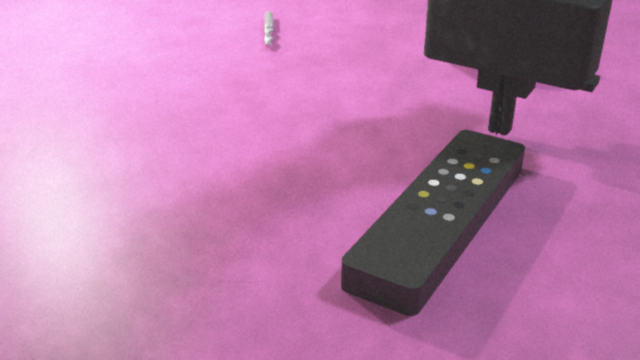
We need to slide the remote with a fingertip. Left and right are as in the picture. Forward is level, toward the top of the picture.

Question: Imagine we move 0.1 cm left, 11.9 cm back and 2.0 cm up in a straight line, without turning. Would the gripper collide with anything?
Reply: Yes
